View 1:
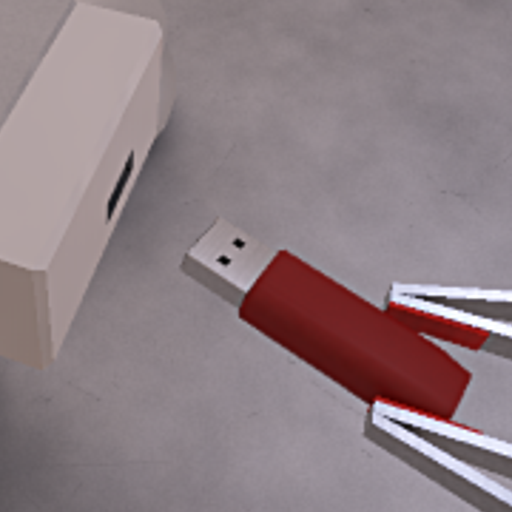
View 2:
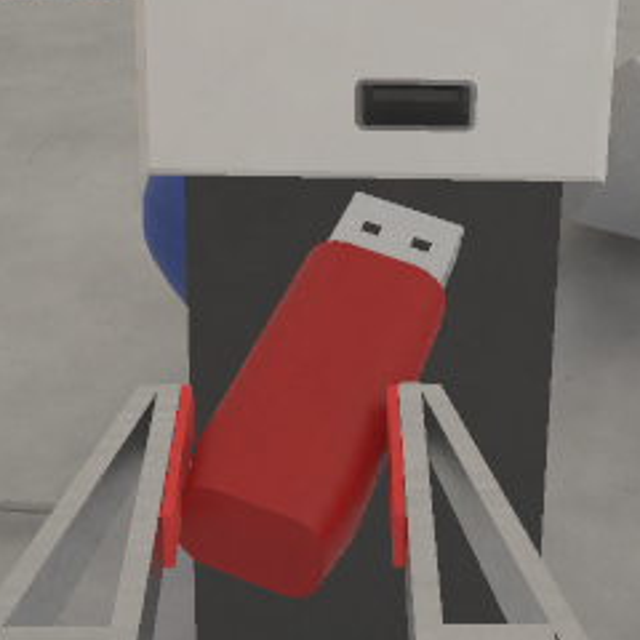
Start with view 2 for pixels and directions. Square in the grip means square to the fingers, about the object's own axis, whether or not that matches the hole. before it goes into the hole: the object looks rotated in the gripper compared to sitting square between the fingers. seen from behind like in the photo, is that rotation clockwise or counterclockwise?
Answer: clockwise
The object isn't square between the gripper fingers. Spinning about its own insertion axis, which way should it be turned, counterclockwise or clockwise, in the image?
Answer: counterclockwise
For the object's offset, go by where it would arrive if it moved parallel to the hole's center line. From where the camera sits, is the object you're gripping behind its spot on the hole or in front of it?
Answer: Behind
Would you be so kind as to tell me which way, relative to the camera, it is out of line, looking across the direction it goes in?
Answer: Away from the camera
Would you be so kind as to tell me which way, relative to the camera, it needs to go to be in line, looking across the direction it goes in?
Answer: Toward the camera
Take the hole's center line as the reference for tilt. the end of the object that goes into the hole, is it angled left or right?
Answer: right
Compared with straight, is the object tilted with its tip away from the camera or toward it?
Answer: It's tilted with its tip toward the camera.
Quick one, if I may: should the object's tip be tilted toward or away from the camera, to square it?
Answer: Away
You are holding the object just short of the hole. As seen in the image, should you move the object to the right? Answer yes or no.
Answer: Yes
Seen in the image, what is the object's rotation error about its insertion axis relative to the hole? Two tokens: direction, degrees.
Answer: clockwise 11
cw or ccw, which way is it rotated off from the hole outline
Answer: cw
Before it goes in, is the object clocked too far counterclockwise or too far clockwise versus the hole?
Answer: clockwise
